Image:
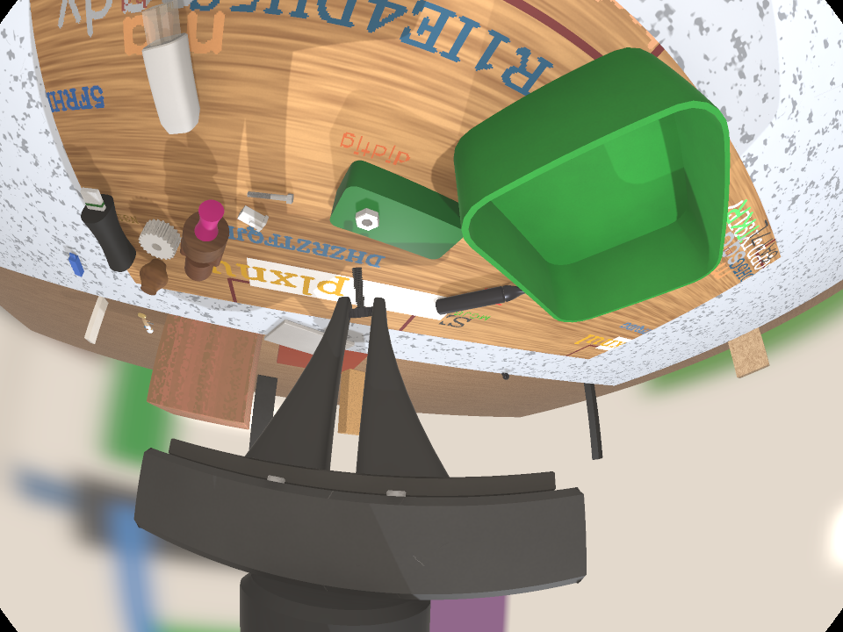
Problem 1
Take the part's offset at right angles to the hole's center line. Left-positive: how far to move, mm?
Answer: -2 mm

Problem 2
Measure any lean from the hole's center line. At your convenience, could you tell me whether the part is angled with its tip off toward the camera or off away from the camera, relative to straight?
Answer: Toward

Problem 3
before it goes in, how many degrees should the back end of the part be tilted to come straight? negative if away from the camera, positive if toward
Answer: +27.5°

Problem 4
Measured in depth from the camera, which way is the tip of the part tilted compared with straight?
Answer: Toward the camera

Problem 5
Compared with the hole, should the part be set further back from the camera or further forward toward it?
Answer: Further back

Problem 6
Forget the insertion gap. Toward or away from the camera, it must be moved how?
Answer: Away from the camera

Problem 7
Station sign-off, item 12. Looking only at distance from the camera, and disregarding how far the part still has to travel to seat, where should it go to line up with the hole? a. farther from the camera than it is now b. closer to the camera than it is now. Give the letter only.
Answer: a

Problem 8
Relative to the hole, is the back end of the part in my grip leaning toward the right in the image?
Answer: Yes

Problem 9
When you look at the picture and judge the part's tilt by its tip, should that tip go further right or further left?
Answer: The tip should go further right.
